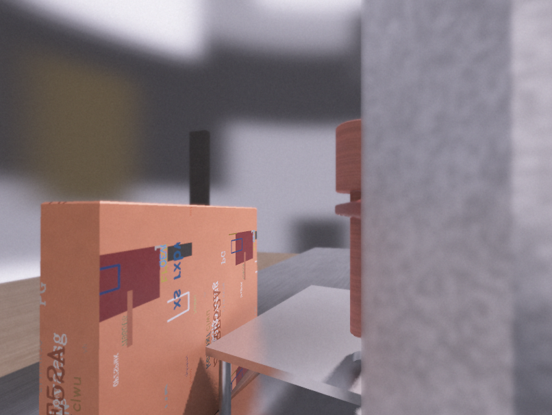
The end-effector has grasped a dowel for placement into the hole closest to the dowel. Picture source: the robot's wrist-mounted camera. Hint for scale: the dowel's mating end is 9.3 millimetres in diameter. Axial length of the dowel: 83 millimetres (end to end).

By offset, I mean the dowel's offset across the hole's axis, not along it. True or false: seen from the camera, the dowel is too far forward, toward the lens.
False
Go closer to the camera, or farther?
Closer.
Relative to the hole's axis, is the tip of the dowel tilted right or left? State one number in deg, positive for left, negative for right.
0.5
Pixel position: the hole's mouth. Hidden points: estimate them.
[363, 357]
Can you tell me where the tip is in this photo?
[361, 333]
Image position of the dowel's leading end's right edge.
[371, 334]
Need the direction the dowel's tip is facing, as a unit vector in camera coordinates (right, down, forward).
[0.00, 1.00, -0.02]
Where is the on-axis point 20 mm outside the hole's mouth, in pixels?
[363, 306]
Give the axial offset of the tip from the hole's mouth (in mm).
8
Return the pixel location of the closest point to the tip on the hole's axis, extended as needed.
[363, 336]
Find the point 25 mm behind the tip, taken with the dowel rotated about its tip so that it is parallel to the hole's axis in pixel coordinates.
[361, 271]
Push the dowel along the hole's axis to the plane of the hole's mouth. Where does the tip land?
[361, 353]
